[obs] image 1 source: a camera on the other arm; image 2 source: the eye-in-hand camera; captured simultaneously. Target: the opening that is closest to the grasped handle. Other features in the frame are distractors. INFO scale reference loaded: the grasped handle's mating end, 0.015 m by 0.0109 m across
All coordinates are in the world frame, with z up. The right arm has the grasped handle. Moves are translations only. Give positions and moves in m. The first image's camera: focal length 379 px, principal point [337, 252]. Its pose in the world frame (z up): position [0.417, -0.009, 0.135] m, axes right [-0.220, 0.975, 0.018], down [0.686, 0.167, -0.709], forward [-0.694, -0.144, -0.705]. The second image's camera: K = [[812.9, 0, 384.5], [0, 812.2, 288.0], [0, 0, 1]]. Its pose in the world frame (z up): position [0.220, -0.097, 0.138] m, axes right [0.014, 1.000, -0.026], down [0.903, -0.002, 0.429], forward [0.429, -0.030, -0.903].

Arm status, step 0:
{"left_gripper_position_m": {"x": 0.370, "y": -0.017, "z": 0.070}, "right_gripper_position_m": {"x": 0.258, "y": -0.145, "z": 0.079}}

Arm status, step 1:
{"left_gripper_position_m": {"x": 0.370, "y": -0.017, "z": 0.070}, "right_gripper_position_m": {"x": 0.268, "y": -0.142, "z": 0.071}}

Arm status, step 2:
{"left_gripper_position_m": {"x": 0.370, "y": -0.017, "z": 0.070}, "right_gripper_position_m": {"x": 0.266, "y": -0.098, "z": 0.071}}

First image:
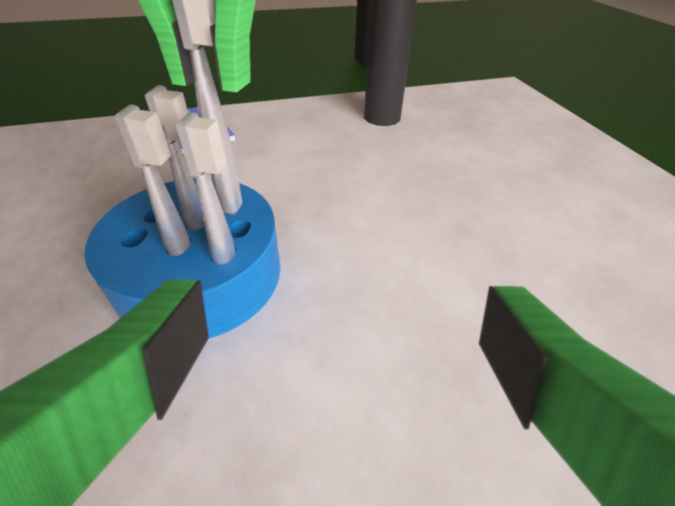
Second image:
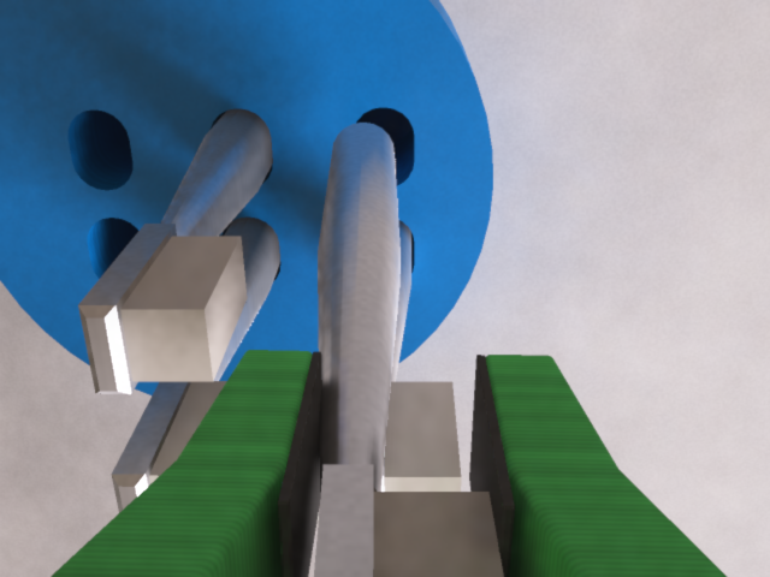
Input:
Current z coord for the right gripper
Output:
0.071
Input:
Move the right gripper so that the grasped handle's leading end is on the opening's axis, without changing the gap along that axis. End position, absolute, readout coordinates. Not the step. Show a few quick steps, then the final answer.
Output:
Now at {"x": 0.266, "y": -0.098, "z": 0.071}
Move by {"x": 0.002, "y": 0.003, "z": 0.000}
x: 0.266 + 0.002 = 0.268
y: -0.098 + 0.003 = -0.095
z: 0.071 + 0.000 = 0.071
Final answer: {"x": 0.268, "y": -0.095, "z": 0.071}
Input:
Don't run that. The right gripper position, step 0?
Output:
{"x": 0.258, "y": -0.145, "z": 0.079}
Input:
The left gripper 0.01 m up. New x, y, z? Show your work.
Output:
Now at {"x": 0.370, "y": -0.017, "z": 0.070}
Move by {"x": 0.000, "y": 0.000, "z": 0.010}
x: 0.370 + 0.000 = 0.370
y: -0.017 + 0.000 = -0.017
z: 0.070 + 0.010 = 0.080
Final answer: {"x": 0.370, "y": -0.017, "z": 0.080}
